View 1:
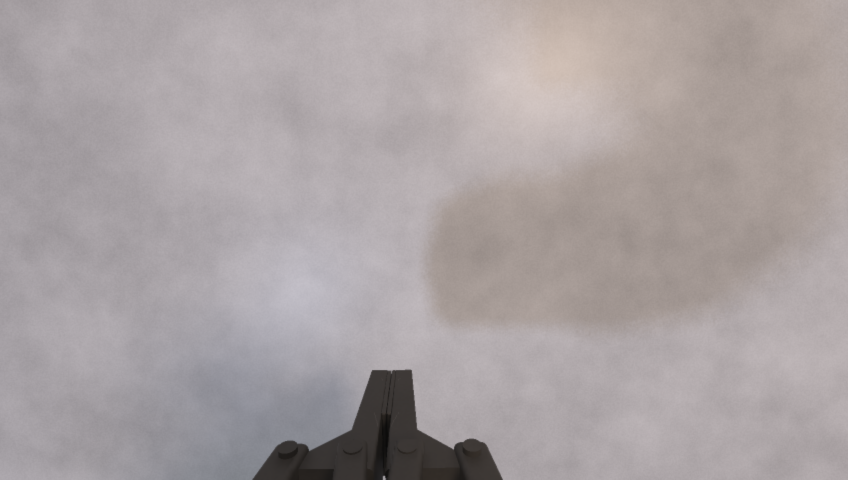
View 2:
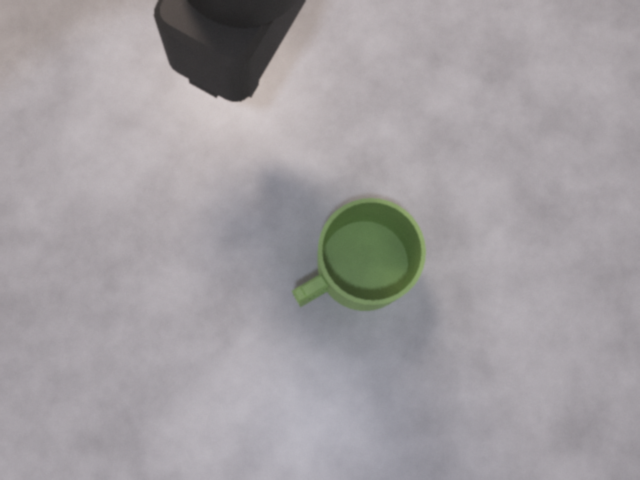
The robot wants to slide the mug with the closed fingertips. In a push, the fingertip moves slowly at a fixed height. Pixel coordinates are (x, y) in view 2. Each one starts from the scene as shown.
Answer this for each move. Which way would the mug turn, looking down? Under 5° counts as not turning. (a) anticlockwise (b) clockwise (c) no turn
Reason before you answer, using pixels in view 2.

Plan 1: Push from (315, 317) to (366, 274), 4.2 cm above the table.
Center of mass: (361, 262)
Looking along the push, its line passes 1.1 cm right of the center of mass.
Pushing on the right turns it counterclockwise.
Answer: a

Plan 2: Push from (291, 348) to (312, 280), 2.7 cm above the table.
Center of mass: (361, 262)
Looking along the push, its line passes 3.5 cm left of the center of mass.
Pushing on the left turns it clockwise.
Answer: b

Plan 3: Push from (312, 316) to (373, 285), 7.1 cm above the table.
Center of mass: (361, 262)
Looking along the push, its line passes 2.4 cm right of the center of mass.
Pushing on the right turns it counterclockwise.
Answer: a

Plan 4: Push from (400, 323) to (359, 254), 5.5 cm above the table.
Center of mass: (361, 262)
Looking along the push, its line passes 0.1 cm left of the center of mass.
That leaves almost no lever to turn it.
Answer: c

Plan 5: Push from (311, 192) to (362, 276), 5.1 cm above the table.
Center of mass: (361, 262)
Looking along the push, its line passes 0.8 cm right of the center of mass.
Pushing on the right turns it counterclockwise.
Answer: a
